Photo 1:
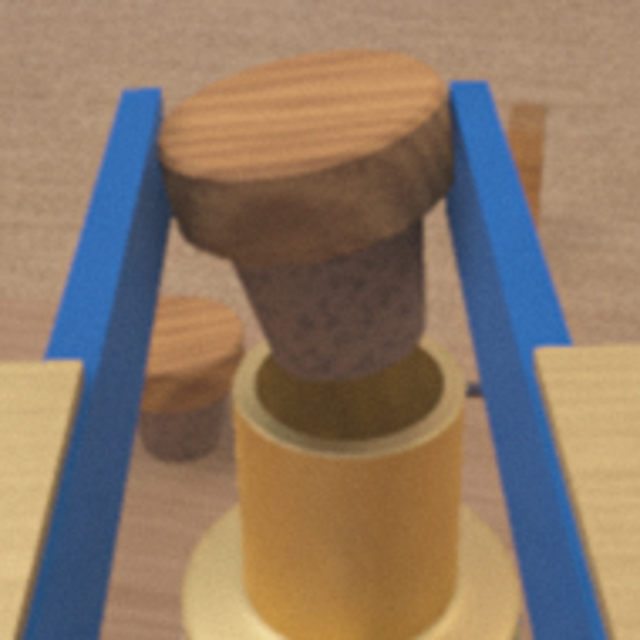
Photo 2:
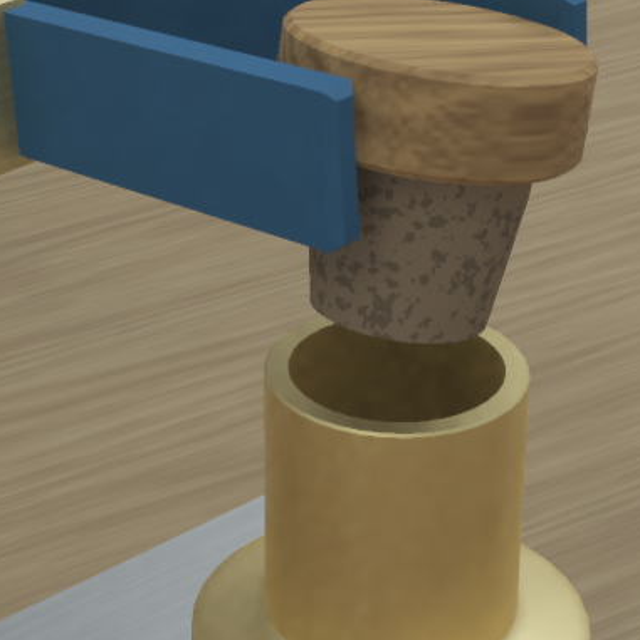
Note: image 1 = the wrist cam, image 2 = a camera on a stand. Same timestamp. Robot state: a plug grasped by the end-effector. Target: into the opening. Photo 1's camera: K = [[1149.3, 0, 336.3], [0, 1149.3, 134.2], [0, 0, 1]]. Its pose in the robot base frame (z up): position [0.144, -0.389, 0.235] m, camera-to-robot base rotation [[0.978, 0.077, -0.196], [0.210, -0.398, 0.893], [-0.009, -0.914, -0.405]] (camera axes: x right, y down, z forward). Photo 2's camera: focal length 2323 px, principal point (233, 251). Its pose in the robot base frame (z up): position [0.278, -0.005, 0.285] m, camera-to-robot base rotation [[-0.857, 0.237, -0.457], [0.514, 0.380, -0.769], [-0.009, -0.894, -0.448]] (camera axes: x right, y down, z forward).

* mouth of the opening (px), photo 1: (349, 379)
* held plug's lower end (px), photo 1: (348, 332)
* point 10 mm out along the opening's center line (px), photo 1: (349, 327)
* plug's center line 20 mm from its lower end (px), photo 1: (323, 222)
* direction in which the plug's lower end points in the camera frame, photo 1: [0.19, 0.90, 0.40]
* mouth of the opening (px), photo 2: (396, 366)
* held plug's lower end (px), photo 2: (398, 309)
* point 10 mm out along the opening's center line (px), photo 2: (398, 304)
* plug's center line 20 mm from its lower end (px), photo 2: (419, 173)
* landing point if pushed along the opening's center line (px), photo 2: (396, 366)
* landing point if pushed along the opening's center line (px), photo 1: (348, 380)
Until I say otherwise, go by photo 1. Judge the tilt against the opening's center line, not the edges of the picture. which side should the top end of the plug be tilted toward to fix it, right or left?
right
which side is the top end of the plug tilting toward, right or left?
left
